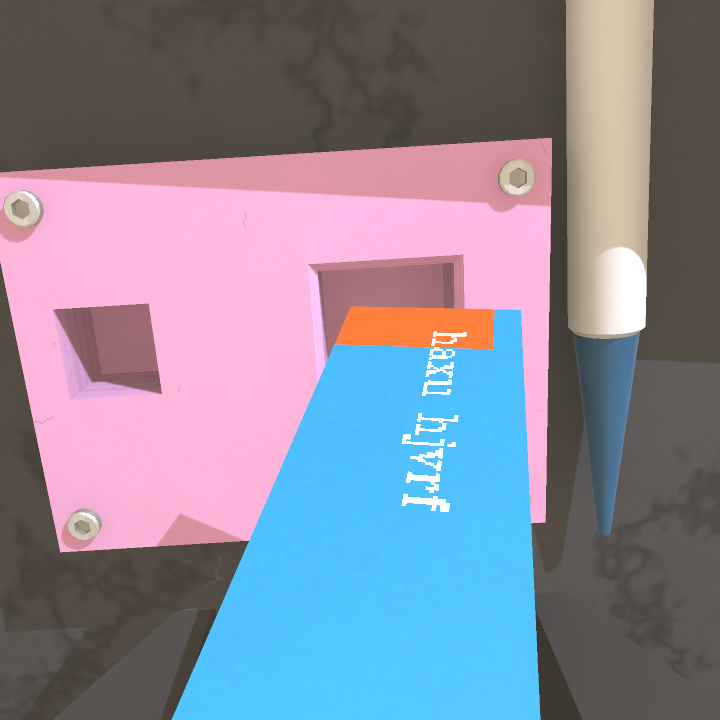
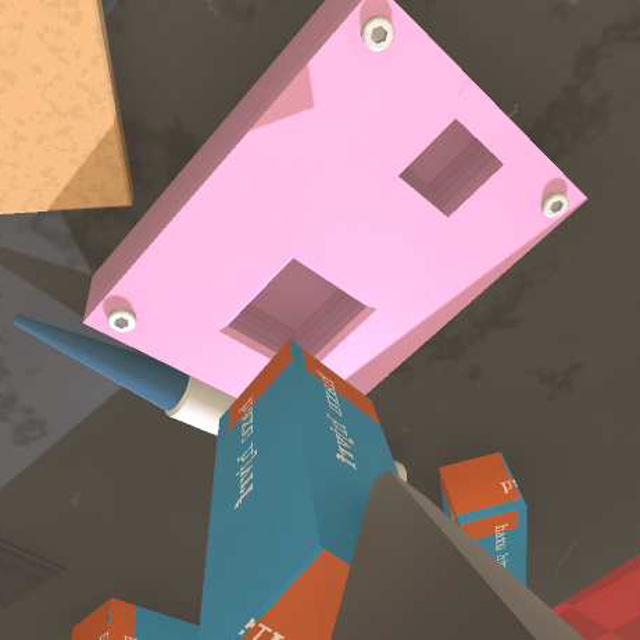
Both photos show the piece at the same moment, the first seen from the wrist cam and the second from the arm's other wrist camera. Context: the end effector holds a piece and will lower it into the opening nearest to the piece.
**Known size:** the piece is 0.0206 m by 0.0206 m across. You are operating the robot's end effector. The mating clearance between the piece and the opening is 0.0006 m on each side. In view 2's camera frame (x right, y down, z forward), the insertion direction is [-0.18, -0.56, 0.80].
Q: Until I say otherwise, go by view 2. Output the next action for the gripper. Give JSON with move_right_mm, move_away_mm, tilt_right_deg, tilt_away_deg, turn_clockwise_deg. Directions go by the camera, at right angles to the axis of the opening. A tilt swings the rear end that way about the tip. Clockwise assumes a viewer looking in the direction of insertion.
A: {"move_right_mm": 3.8, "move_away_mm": -2.5, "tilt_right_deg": 0, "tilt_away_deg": 19, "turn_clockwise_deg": -1}

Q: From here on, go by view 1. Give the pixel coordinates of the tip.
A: [434, 379]

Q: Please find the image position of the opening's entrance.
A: [389, 335]

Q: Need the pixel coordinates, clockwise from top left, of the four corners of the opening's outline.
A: [317, 272], [455, 263], [457, 394], [327, 402]

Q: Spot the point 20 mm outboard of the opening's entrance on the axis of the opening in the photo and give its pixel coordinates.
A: [398, 370]

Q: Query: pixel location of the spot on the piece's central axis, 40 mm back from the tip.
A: [390, 652]

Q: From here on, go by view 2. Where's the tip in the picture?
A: [296, 409]

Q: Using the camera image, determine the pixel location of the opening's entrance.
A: [298, 319]

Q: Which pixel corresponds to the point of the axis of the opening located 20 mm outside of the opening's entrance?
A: [312, 385]

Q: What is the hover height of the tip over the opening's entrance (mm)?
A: 22.9 mm

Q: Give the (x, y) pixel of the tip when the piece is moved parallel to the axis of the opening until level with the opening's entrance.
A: [283, 331]

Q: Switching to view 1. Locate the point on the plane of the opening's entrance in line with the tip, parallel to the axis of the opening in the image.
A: [417, 337]

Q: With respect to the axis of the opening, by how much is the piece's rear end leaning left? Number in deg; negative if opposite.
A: +11
